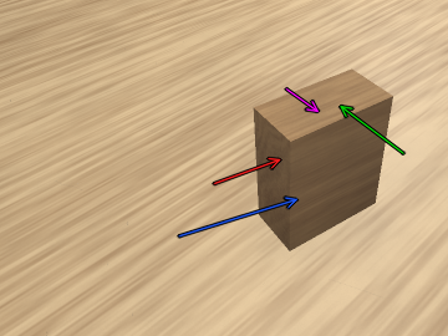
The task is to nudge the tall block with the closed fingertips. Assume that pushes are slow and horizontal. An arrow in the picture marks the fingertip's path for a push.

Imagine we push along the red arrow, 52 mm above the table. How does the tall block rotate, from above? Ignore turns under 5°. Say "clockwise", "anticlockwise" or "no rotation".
no rotation
